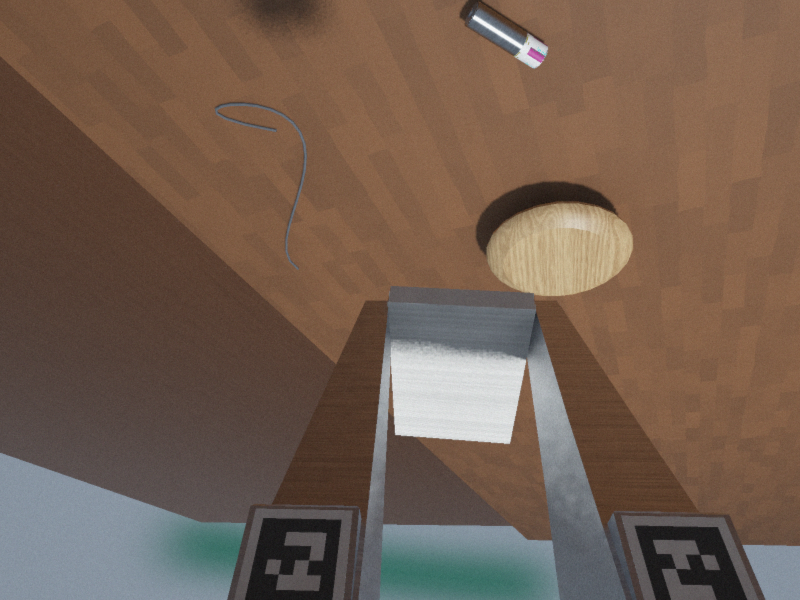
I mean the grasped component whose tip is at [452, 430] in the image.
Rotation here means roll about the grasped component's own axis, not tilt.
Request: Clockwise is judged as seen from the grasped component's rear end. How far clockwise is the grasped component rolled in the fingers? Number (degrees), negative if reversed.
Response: 4
